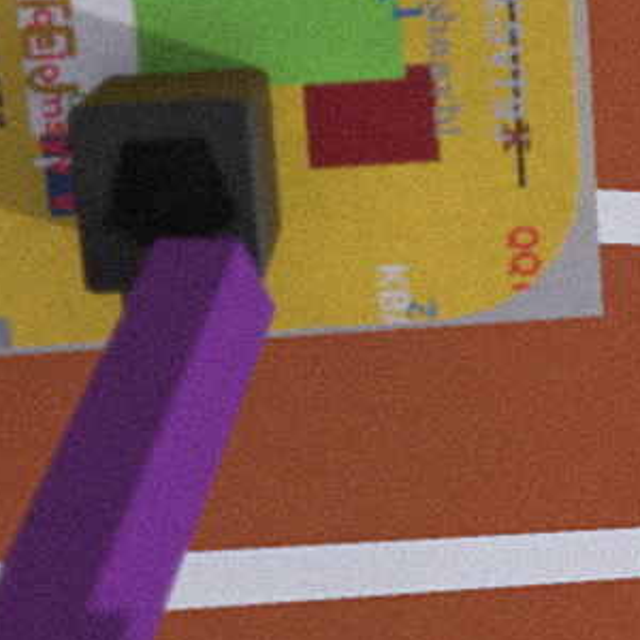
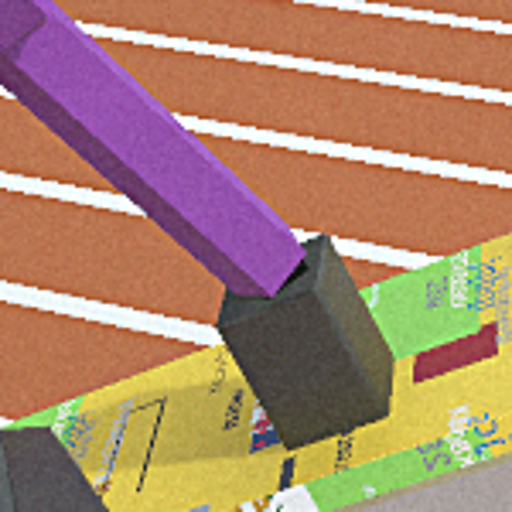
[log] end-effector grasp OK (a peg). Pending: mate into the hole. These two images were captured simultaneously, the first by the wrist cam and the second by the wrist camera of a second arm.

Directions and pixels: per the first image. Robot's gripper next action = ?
Swing the peg's tail end 8° to the right and 19° toward the top of the picture, pivoting on its leading end. Move the peg 2.9 mm to the left and 5.7 mm toward the top of the picture. Then push it straight in.
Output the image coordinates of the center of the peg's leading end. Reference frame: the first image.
(206, 289)
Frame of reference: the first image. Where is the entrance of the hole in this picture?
(167, 197)
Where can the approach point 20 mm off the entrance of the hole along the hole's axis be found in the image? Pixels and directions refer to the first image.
(131, 254)
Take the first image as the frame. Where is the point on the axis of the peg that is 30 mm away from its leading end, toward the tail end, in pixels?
(92, 558)
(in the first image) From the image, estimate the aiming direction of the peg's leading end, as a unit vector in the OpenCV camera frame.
[0.07, -0.53, 0.85]
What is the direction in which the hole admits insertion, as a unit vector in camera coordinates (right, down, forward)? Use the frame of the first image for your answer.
[-0.07, -0.23, 0.97]
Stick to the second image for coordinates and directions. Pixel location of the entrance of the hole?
(271, 278)
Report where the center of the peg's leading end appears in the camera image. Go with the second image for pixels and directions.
(269, 264)
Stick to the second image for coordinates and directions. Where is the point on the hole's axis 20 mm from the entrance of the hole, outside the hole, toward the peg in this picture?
(187, 128)
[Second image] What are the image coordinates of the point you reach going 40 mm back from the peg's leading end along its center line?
(18, 32)
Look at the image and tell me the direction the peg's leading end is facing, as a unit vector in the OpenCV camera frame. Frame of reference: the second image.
[0.66, 0.52, 0.54]
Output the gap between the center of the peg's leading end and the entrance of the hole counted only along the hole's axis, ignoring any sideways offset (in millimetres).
4.3 mm
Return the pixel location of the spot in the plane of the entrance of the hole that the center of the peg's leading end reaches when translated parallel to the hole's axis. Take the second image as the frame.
(287, 296)
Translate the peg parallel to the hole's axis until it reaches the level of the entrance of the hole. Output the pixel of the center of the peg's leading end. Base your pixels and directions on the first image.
(211, 276)
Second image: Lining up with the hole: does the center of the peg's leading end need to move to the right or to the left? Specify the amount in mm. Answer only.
left, 0.6 mm
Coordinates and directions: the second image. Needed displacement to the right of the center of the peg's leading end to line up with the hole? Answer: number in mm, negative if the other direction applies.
-0.6
